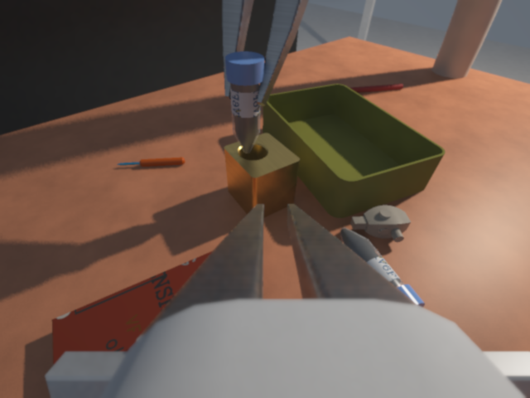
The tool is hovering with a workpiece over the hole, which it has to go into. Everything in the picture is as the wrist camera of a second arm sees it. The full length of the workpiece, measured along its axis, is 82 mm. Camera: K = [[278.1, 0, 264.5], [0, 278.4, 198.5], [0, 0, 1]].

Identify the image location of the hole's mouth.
(253, 151)

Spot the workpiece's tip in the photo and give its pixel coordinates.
(247, 151)

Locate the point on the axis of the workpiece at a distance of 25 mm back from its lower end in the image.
(246, 127)

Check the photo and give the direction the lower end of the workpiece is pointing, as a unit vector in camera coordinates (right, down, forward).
[-0.02, 0.72, 0.69]

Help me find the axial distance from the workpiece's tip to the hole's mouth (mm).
1.0

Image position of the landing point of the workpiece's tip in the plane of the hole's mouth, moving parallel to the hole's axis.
(247, 152)

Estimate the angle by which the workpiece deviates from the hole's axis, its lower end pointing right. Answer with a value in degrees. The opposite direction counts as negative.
0

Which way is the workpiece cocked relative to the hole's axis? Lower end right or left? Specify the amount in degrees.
0°

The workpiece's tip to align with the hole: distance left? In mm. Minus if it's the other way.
-5.6

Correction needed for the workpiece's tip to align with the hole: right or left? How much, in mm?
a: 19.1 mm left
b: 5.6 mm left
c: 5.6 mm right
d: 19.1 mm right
c
